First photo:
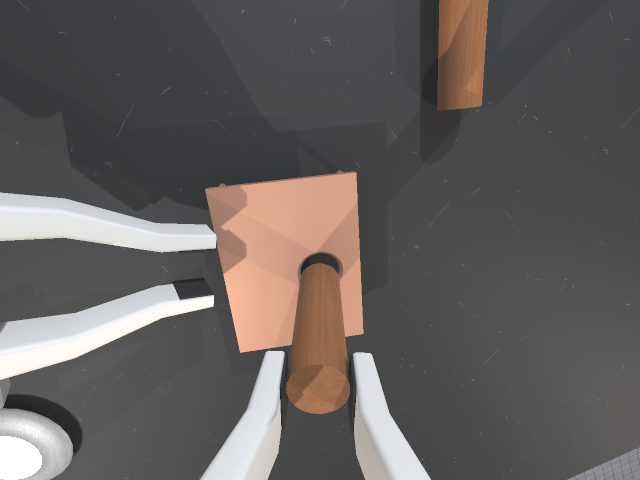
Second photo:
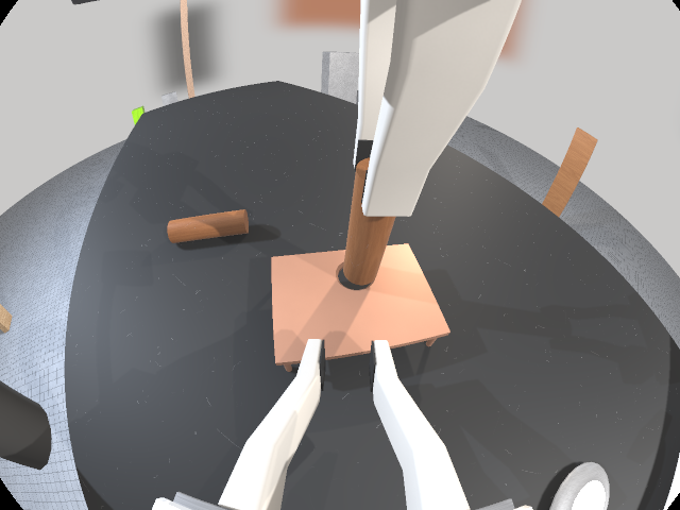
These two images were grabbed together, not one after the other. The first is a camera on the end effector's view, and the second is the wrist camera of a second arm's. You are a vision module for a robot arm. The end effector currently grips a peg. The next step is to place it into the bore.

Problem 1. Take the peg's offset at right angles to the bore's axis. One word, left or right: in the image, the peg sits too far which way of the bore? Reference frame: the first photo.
left

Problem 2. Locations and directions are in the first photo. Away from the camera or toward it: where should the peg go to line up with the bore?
Toward it

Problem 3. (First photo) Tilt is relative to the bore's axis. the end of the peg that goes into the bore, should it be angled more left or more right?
left

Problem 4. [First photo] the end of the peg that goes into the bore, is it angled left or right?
right

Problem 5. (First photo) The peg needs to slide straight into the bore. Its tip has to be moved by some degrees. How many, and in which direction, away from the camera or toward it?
2 degrees, toward the camera.
